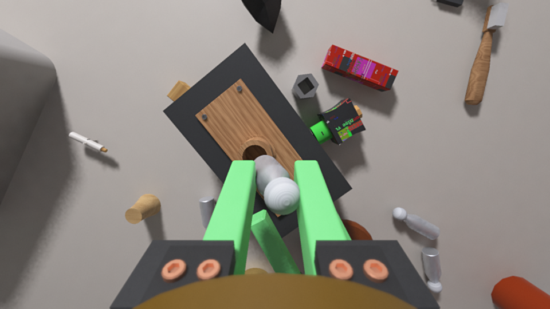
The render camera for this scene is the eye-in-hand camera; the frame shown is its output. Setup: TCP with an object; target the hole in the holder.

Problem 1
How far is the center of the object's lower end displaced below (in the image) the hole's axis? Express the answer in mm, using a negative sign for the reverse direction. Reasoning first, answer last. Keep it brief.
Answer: Leading end at (265, 168), hole at (254, 157)
Gap along the axis ≈ 20.7 mm
Pushed straight in, it lands at (266, 161)
Its miss has a component of 4.6 px down in the image
Scale that way ≈ 1.34 px/mm
Offset = 4.6 / 1.34 = 3.4 mm
Answer: 3.4
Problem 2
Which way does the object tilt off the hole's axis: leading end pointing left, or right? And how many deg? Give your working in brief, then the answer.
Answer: Leading end at (265, 168)
50 mm back along its center line: (282, 195)
If it were straight, that would be at (259, 195)
The difference has a component of 22.4 px right
At about 2.34 px/mm, that's 22.4 / 2.34 = 9.6 mm
Its rear end leans asin(9.6 / 50) = 11° that way, so its leading end points left
Answer: 11° left
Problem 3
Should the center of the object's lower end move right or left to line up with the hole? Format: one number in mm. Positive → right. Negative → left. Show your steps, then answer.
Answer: Leading end at (265, 168), hole at (254, 157)
Gap along the axis ≈ 20.7 mm
Pushed straight in, it lands at (266, 161)
Its miss has a component of 11.3 px right
Scale that way ≈ 1.37 px/mm
Offset = 11.3 / 1.37 = 8.2 mm
Answer: -8.2
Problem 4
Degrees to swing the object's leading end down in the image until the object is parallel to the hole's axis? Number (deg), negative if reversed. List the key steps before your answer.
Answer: Leading end at (265, 168)
50 mm back along its center line: (282, 195)
If it were straight, that would be at (259, 195)
The difference has a component of 0.9 px down in the image
At about 2.23 px/mm, that's 0.9 / 2.23 = 0.4 mm
Its rear end leans asin(0.4 / 50) = 0° that way
Answer: 0
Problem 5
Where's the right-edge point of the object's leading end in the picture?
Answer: (277, 167)
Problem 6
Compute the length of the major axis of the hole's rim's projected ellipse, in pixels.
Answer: 25
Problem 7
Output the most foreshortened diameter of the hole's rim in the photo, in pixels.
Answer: 24
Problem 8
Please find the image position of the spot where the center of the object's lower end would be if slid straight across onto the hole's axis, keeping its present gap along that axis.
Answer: (252, 163)
